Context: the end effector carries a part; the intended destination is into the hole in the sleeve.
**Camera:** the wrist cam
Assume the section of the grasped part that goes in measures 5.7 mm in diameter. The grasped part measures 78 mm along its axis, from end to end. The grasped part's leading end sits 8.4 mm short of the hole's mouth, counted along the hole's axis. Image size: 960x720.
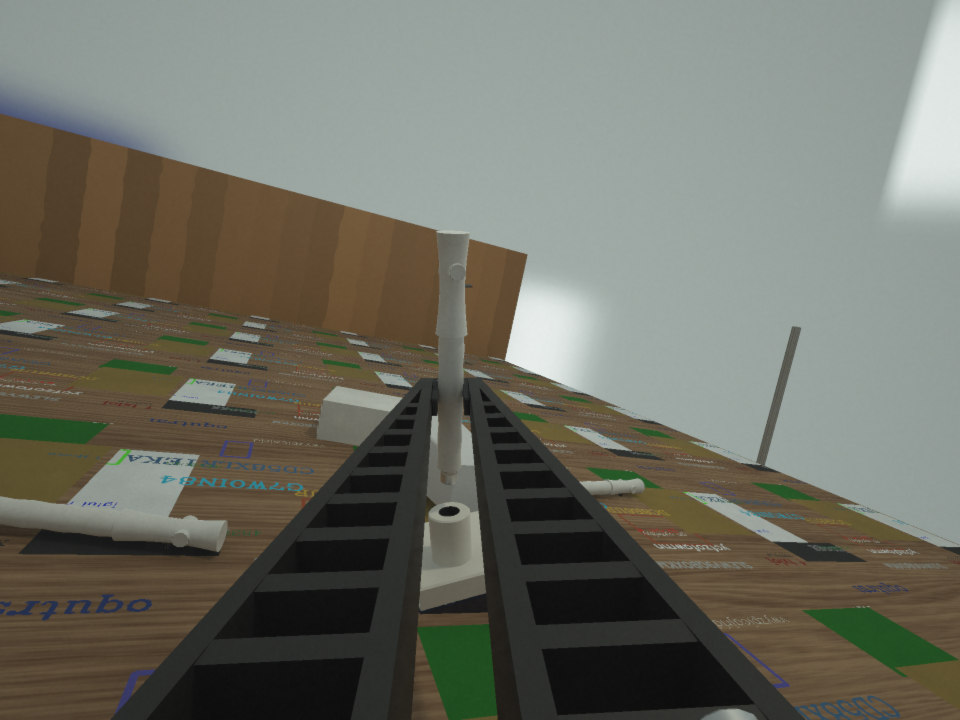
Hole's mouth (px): [449, 511]
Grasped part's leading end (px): [449, 480]
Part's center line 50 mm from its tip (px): [451, 331]
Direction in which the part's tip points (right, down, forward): [-0.04, 0.94, 0.33]
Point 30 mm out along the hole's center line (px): [442, 420]
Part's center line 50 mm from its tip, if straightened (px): [438, 326]
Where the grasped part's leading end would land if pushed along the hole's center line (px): [450, 504]
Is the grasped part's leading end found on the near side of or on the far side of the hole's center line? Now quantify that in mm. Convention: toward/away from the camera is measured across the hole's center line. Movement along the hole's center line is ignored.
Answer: Far side, 5 mm
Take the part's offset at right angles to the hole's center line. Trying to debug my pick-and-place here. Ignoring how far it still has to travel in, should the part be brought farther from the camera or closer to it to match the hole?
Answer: Closer
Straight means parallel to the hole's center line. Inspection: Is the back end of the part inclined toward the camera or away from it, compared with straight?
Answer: The back end is inclined 9° toward the camera.
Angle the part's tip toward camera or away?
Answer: toward
